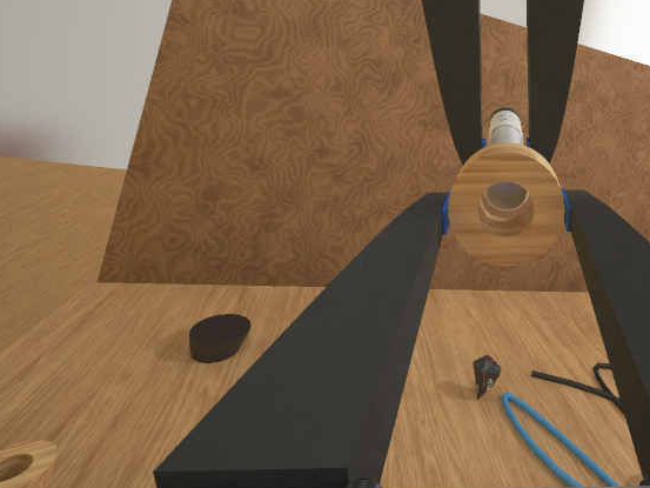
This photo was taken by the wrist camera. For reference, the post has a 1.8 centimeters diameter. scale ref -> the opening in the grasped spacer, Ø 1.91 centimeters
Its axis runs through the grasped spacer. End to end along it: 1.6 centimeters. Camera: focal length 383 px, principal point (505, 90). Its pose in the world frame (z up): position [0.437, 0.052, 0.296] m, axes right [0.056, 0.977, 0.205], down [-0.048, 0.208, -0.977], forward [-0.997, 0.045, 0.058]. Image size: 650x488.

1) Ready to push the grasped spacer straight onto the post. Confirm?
Not yet. Tilt the grasped spacer's back end 6° away from the viewer, pivoting on its leading end. Then guide it straight on.

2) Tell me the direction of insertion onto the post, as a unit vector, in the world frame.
[-0.97, 0.00, 0.23]

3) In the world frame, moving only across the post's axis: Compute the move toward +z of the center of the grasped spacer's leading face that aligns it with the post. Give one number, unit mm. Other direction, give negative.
-0.1

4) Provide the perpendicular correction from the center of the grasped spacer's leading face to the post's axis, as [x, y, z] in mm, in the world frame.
[0.0, 0.0, -0.1]

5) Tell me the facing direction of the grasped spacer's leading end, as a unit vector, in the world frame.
[-0.99, 0.05, 0.13]

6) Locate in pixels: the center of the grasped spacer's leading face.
(506, 193)

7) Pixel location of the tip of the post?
(506, 191)

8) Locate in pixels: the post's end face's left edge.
(486, 191)

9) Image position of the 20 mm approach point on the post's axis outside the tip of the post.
(507, 217)

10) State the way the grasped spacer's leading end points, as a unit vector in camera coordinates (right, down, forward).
[0.02, -0.07, 1.00]

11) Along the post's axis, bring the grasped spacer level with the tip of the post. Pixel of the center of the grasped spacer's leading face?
(506, 191)

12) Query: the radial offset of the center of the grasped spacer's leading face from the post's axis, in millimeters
0.1
